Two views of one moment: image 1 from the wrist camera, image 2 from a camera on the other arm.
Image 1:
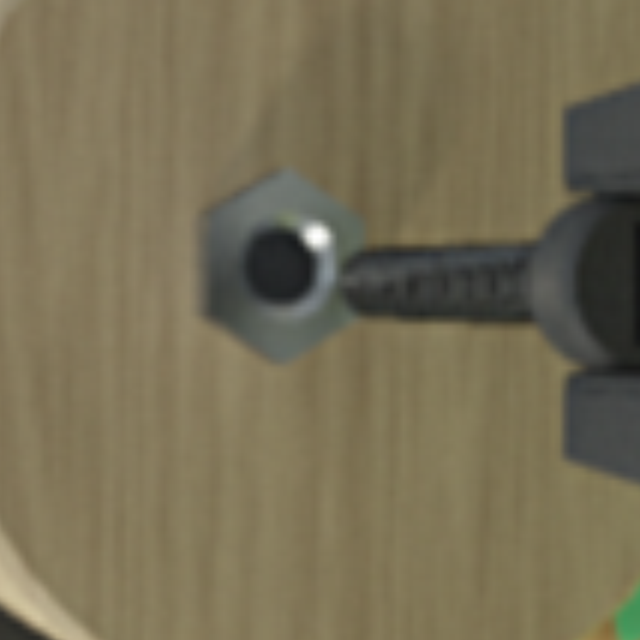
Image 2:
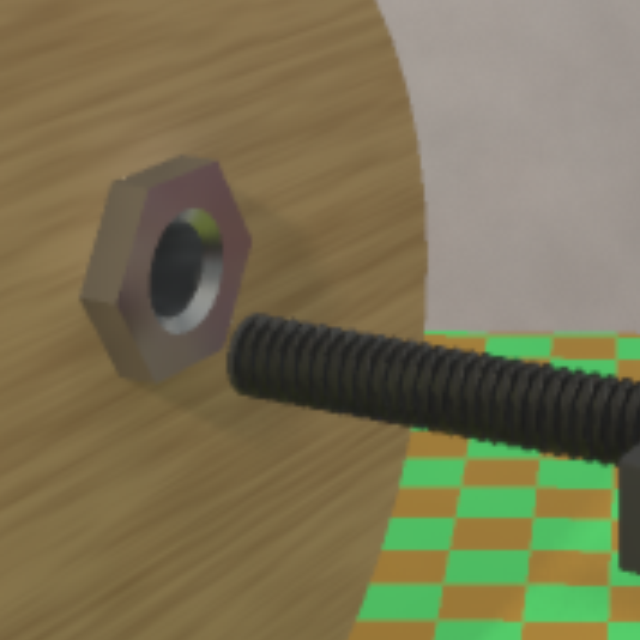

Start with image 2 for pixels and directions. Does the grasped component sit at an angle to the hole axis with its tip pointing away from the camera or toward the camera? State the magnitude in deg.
0 degrees
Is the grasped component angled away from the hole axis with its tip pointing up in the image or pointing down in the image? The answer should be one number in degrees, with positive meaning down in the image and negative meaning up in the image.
0
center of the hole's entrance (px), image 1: (287, 266)
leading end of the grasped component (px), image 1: (369, 283)
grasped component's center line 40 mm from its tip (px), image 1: (565, 283)
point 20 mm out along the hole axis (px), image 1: (365, 264)
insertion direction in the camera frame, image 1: [-0.49, 0.00, 0.87]
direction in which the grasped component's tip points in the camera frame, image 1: [-0.49, 0.00, 0.87]
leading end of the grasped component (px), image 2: (248, 354)
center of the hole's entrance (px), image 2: (187, 271)
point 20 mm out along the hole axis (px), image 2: (371, 302)
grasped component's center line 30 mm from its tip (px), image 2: (537, 407)
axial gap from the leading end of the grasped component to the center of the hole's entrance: 7.8 mm
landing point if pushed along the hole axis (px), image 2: (178, 341)
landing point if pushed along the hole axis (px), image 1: (339, 283)
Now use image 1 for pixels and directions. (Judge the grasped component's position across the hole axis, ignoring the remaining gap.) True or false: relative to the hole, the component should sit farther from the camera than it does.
False
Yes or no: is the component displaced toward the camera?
No
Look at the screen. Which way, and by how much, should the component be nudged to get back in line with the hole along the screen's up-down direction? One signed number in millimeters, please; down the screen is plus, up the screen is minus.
-2.0 mm
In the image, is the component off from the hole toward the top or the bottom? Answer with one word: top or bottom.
bottom
